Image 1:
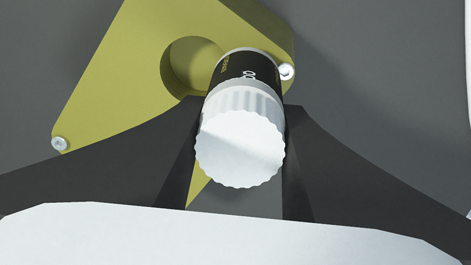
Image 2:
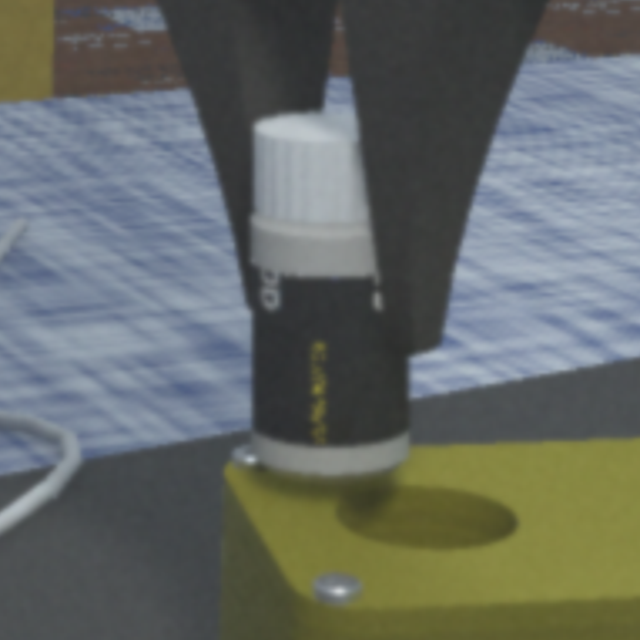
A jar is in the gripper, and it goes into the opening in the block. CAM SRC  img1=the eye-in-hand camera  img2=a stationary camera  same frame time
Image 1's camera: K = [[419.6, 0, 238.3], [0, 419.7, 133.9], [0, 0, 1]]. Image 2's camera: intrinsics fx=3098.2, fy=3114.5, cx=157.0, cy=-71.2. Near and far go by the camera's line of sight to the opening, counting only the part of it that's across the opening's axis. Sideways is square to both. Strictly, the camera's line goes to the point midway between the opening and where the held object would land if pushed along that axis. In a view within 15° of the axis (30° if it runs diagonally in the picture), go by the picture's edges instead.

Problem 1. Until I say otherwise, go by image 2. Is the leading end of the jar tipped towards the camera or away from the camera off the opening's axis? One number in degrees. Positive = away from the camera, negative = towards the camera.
-2
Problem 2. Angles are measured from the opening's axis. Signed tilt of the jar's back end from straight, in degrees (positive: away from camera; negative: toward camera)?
+2°
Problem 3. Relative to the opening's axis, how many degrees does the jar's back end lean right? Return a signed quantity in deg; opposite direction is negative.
-2
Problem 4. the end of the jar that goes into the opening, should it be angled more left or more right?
left
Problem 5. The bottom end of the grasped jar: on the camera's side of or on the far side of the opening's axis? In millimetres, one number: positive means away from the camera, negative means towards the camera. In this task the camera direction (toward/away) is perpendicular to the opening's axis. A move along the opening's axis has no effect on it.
12.4
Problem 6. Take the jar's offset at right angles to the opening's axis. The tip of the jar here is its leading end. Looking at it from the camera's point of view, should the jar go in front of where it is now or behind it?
front
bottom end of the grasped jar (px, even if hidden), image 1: [246, 78]
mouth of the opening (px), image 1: [195, 72]
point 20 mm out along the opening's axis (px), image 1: [183, 92]
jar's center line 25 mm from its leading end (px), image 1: [243, 106]
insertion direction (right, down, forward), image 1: [0.10, -0.47, 0.88]
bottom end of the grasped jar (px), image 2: [330, 463]
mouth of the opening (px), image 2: [426, 516]
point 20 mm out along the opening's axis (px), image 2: [432, 386]
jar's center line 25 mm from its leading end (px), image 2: [330, 302]
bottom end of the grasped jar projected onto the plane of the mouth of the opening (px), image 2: [330, 483]
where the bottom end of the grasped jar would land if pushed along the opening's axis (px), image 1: [247, 75]
